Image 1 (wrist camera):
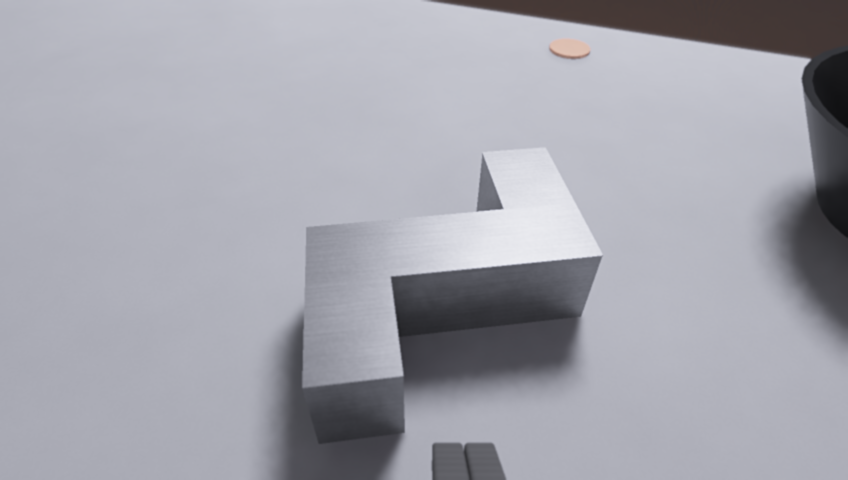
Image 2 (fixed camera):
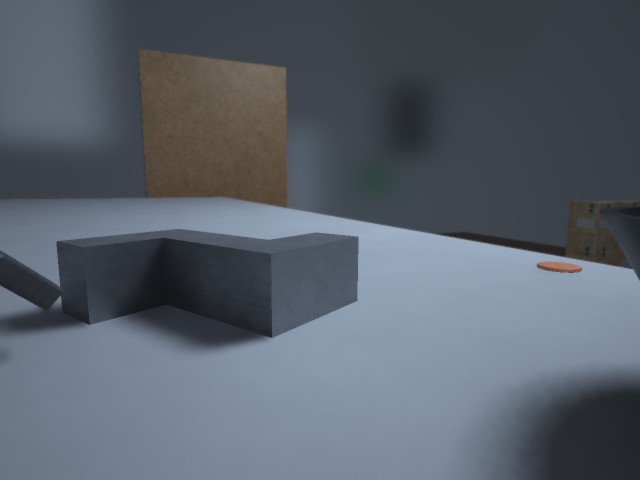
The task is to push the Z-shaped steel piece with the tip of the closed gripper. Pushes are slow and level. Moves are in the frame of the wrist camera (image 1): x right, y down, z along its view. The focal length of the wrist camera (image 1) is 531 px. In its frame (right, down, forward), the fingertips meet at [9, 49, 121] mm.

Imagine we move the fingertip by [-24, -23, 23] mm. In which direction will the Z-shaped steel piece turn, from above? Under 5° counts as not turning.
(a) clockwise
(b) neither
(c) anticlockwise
a

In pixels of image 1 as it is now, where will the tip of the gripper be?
[369, 339]

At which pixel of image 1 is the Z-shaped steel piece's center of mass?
[449, 273]
